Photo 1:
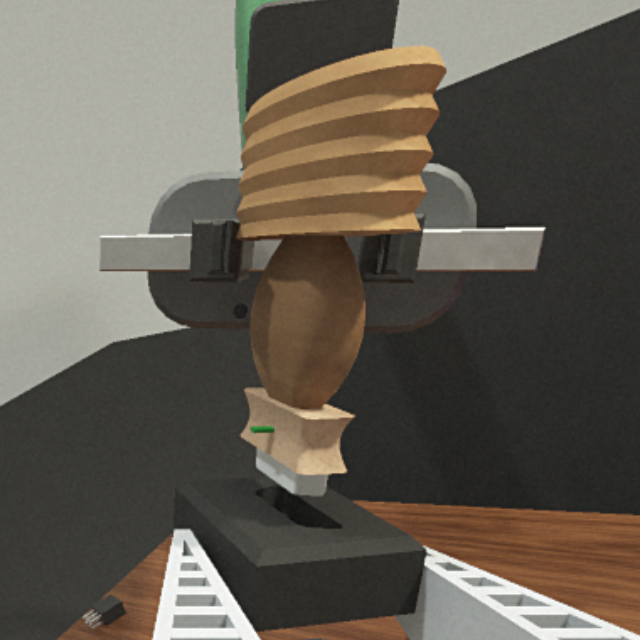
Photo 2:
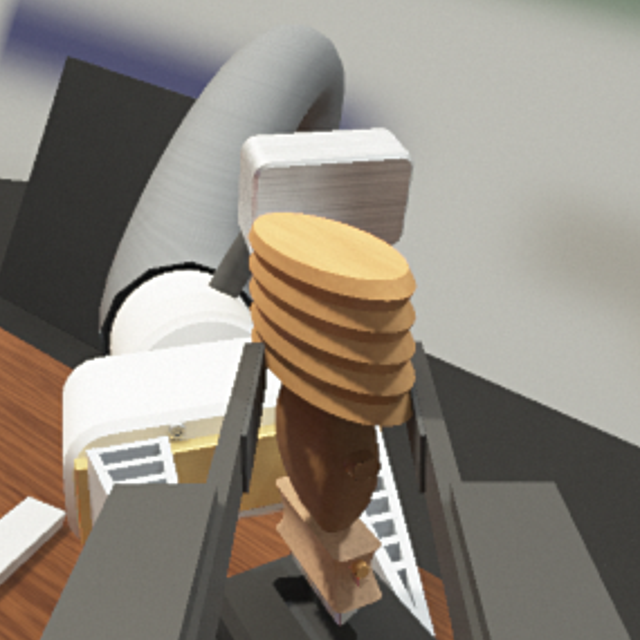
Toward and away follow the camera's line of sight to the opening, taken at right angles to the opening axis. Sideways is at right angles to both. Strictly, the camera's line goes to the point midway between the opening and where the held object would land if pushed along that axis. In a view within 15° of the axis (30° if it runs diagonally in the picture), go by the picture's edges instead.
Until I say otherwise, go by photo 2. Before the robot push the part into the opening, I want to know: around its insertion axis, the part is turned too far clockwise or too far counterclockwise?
Too far clockwise

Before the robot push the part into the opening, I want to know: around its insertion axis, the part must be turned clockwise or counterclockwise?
Counterclockwise

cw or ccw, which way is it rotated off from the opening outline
cw

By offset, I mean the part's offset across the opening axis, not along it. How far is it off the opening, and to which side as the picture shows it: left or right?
2.1 mm to the right

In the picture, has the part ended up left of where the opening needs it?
No

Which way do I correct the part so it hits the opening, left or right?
left
